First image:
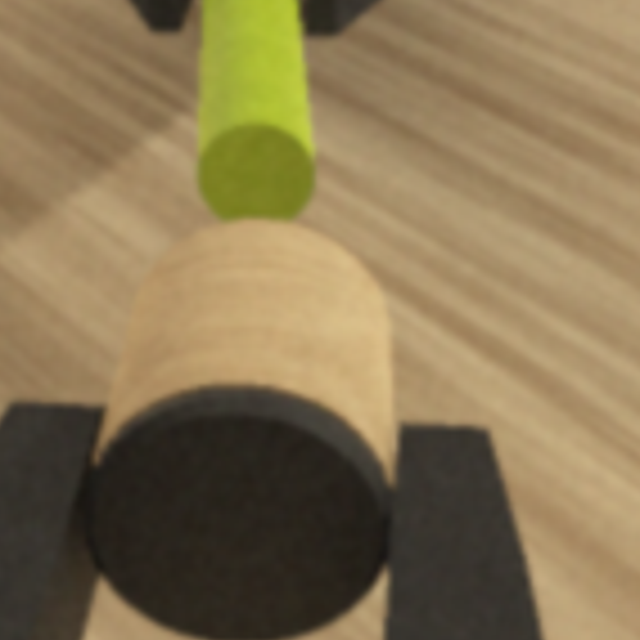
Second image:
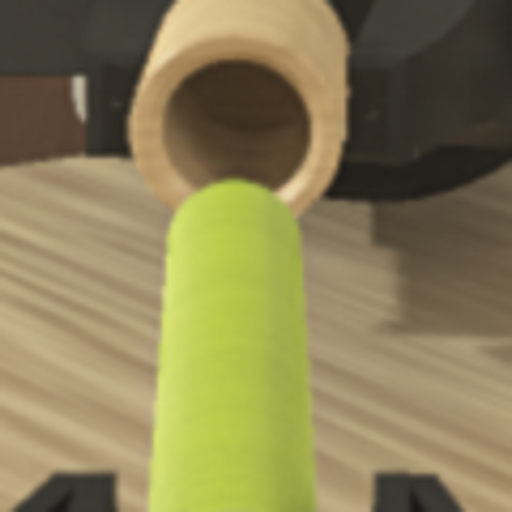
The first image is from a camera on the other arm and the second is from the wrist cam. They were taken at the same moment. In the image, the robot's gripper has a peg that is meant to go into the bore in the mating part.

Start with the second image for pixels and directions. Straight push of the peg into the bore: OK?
No. Tilt the peg's rear end 4 degrees to the left, pivoting on its leading end. Shift the peg 2 mm to the left. Then push it straight in.
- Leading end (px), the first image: [256, 178]
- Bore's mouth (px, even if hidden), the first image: [261, 333]
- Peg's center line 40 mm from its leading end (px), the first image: [251, 29]
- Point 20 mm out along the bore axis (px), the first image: [274, 217]
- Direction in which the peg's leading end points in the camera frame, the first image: [0.11, 0.53, -0.84]
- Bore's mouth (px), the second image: [235, 134]
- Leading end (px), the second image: [234, 244]
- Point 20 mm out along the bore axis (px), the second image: [218, 207]
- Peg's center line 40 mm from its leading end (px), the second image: [233, 451]
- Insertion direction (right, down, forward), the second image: [-0.01, -0.31, 0.95]
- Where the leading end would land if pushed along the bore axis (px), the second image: [257, 136]
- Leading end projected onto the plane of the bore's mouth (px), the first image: [234, 334]
